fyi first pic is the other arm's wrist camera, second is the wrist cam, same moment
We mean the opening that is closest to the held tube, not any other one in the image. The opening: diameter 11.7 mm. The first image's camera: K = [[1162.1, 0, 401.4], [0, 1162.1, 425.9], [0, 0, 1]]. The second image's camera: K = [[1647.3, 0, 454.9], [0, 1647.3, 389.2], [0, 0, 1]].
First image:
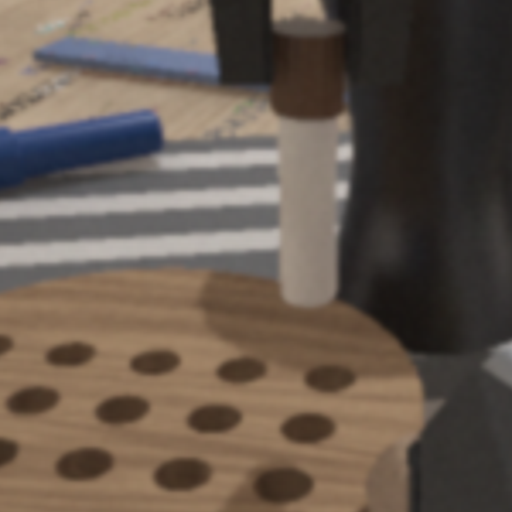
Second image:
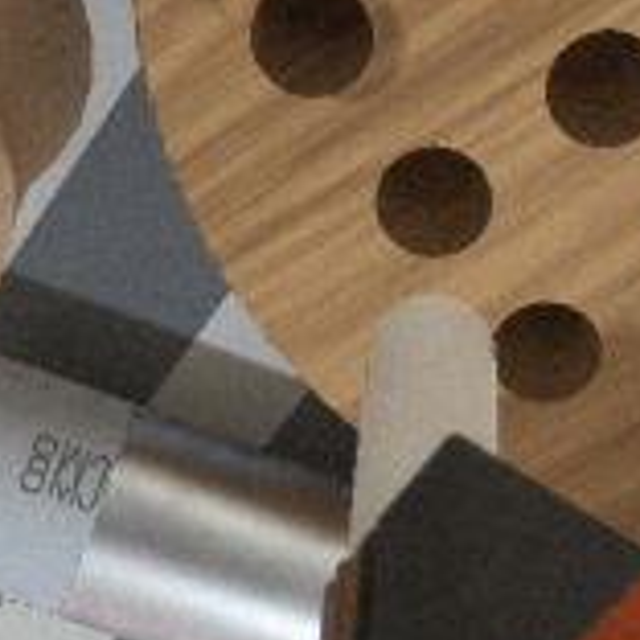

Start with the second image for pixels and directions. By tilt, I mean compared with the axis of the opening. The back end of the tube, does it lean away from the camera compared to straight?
Yes

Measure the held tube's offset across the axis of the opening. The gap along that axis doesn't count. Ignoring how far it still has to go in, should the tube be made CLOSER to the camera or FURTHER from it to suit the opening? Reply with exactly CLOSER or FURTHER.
CLOSER

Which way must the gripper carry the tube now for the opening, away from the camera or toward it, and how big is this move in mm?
Toward the camera, 1 mm.

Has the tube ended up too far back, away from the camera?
Yes
